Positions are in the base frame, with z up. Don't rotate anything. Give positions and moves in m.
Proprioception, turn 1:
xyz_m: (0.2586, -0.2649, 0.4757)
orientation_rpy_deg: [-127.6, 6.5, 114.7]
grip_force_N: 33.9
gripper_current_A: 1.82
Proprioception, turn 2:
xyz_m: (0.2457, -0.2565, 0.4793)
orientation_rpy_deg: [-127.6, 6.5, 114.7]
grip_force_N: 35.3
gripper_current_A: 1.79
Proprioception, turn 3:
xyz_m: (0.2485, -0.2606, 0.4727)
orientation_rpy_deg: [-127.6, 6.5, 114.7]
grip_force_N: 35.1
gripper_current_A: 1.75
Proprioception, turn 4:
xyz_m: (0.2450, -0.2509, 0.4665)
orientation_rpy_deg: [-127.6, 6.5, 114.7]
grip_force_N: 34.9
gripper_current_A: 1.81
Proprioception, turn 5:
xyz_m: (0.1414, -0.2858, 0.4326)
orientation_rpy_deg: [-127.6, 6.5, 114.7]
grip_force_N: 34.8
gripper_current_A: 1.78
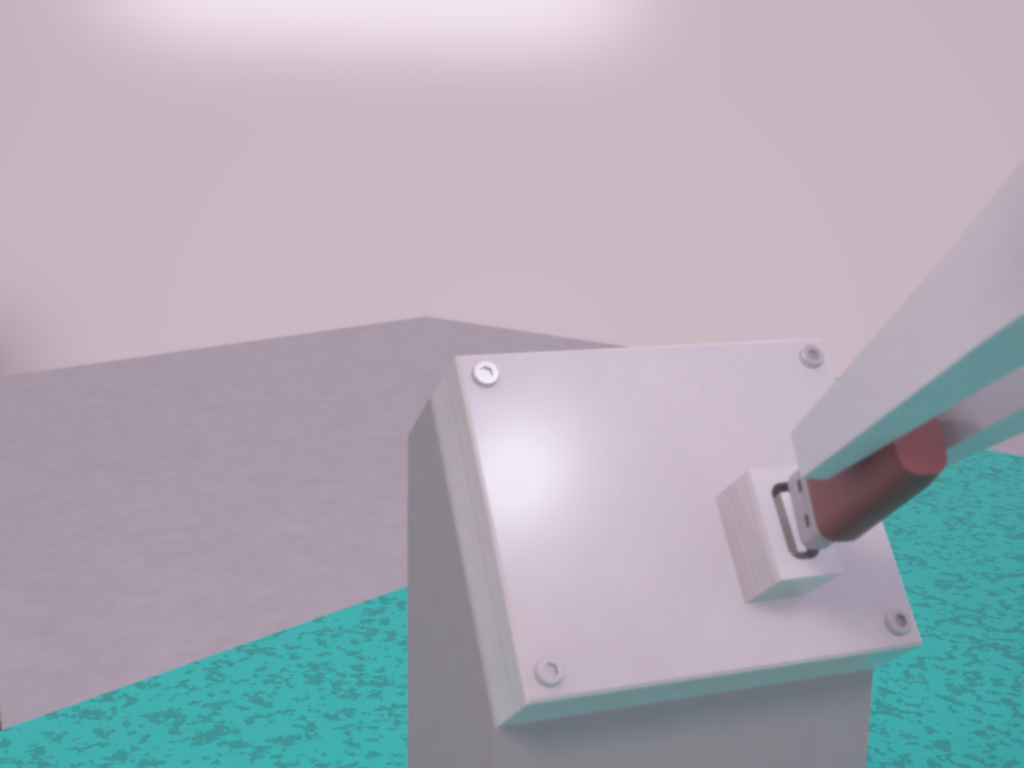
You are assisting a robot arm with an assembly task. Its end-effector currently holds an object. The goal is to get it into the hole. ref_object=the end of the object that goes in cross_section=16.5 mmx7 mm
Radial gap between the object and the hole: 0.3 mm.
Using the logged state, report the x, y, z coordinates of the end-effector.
(0.1414, -0.2858, 0.4326)
